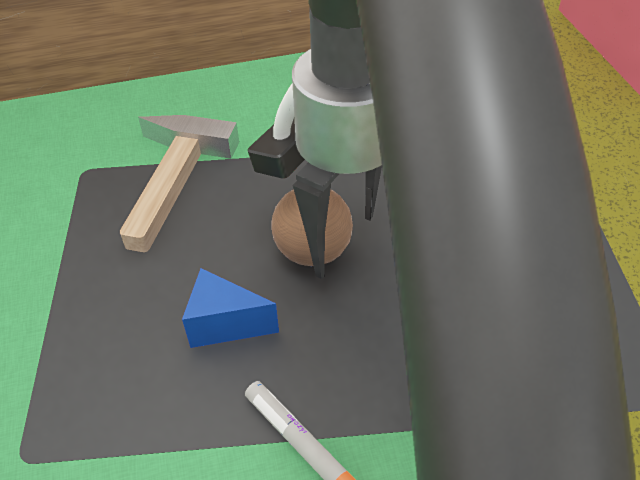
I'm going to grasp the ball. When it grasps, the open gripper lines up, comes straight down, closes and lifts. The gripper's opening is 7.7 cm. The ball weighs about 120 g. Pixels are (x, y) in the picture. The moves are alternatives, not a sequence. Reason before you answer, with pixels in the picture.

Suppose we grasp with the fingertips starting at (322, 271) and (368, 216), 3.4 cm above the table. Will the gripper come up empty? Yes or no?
Way in: clear.
The fingers overlap it by 1.6 cm from their tips.
They only catch its edge, so the first finger pushes it aside.
Answer: Yes

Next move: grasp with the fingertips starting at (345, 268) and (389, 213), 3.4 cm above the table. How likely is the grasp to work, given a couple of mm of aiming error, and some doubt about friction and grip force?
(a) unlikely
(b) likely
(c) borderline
Way in: clear.
Between the pads: nothing. They close 1.1 cm to the side of it.
Answer: a
